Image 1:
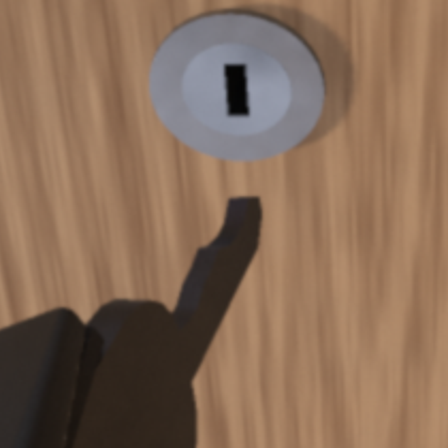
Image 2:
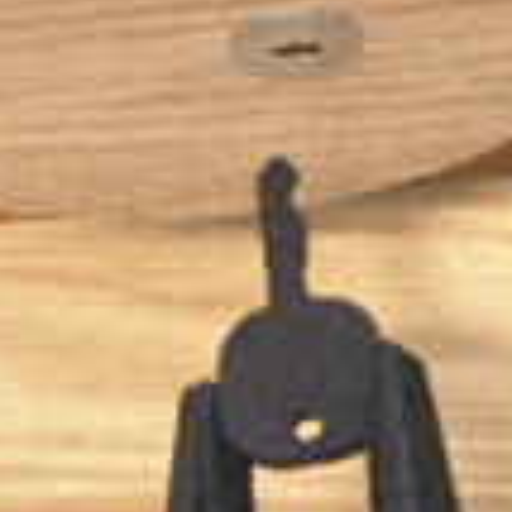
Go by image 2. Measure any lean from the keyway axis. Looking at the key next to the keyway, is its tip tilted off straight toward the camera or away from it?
Its tip is tilted off away from the camera.
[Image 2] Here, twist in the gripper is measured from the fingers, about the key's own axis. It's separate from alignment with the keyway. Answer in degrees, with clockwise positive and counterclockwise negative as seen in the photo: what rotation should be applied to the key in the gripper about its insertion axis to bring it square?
-18°
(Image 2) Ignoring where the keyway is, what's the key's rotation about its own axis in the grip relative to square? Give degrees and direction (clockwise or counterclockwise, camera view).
18° clockwise
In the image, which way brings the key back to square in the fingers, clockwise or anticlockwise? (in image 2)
anticlockwise
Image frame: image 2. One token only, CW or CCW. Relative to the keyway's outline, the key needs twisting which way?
CW
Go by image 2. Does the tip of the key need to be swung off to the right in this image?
Yes.
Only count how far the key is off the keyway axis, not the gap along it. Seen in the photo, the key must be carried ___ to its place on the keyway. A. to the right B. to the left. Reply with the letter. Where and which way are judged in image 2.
A
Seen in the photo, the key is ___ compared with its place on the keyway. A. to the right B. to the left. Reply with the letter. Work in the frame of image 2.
B
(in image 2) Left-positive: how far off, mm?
4.3 mm
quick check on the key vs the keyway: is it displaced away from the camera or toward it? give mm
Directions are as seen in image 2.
away from the camera, 3.5 mm
